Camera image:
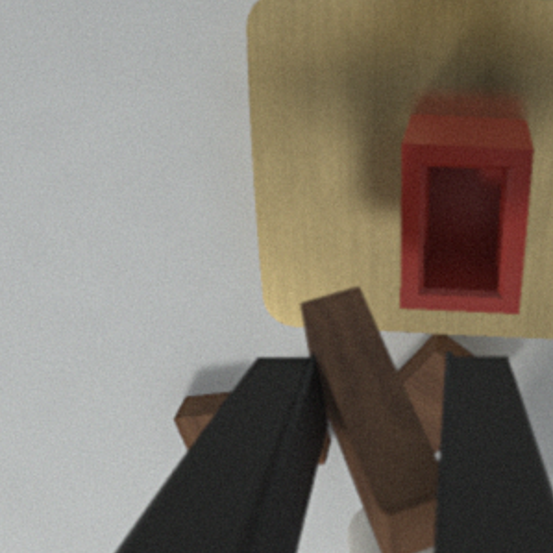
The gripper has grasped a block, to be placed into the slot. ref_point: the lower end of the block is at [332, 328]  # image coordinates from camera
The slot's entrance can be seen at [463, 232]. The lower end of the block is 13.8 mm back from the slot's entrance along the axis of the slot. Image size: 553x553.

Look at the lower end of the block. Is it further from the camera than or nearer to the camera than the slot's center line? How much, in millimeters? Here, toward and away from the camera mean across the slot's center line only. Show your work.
Tip at [332, 328], slot at [463, 232]
Gap along the axis ≈ 13.8 mm
Pushed straight in, it lands at [348, 278]
Its miss has a component of 66.8 px further from the camera
Scale that way ≈ 6.51 px/mm
Offset = 66.8 / 6.51 = 10.3 mm
=> Further, 10.3 mm
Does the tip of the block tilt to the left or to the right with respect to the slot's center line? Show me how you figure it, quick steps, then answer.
Tip at [332, 328]
20 mm back along its center line: [387, 462]
If it were straight, that would be at [302, 427]
The difference has a component of 88.0 px to the right
At about 9.28 px/mm, that's 88.0 / 9.28 = 9.5 mm
Its rear end leans asin(9.5 / 20) = 28° that way, so its tip points to the left
=> Left
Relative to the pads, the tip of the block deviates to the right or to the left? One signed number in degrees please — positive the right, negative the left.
-24
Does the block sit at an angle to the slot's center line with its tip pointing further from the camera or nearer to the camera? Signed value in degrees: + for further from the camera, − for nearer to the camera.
-18
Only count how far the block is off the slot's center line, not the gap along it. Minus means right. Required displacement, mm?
-14.4 mm
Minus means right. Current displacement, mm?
14.4 mm
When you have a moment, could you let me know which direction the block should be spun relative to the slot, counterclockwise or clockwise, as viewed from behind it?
Clockwise
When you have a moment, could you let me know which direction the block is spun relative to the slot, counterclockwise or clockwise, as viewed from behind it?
Counterclockwise
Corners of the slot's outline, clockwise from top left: [425, 167], [507, 171], [498, 293], [422, 290]
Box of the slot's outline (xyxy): [422, 167, 507, 293]
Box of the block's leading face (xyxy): [304, 287, 358, 366]
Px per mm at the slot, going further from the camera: 6.8
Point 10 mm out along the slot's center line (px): [462, 265]
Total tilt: 33 deg
